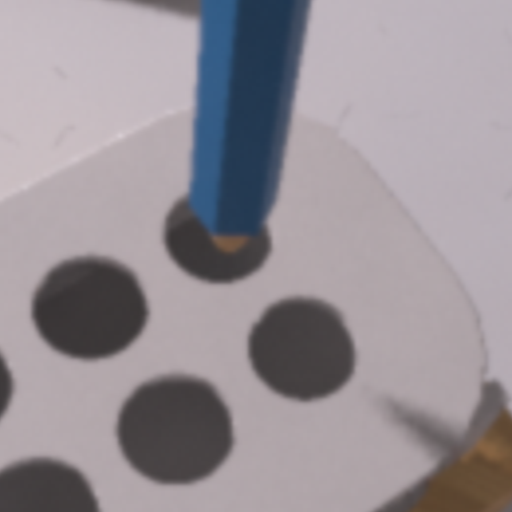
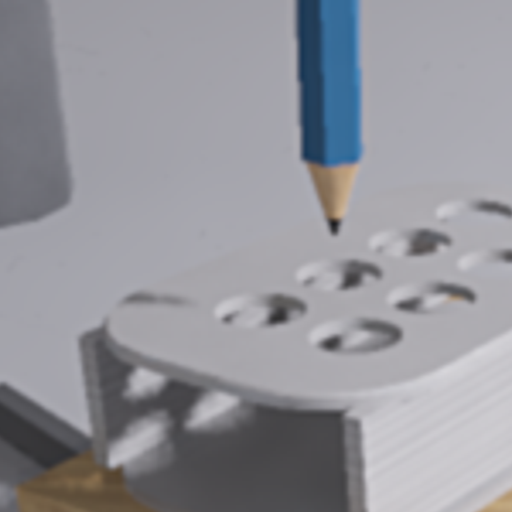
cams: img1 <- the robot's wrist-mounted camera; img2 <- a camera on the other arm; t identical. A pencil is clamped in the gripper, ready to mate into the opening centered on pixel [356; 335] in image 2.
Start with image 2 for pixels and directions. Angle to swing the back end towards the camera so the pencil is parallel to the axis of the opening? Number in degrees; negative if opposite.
-1

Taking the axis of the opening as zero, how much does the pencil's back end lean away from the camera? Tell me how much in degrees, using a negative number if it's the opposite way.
-1

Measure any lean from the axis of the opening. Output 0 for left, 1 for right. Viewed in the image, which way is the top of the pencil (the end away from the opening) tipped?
1

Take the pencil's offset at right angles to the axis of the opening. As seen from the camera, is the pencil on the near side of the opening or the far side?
far

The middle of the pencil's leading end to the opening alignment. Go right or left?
right

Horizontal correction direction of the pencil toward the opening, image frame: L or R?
R
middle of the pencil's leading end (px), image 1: (227, 252)
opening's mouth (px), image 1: (218, 233)
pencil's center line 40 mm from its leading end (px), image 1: (253, 26)
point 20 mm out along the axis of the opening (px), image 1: (234, 147)
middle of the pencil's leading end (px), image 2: (334, 234)
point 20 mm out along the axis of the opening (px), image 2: (347, 193)
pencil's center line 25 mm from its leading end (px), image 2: (328, 52)
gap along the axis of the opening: 12 mm
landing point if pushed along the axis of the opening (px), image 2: (340, 315)
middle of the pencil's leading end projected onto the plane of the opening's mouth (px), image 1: (218, 297)
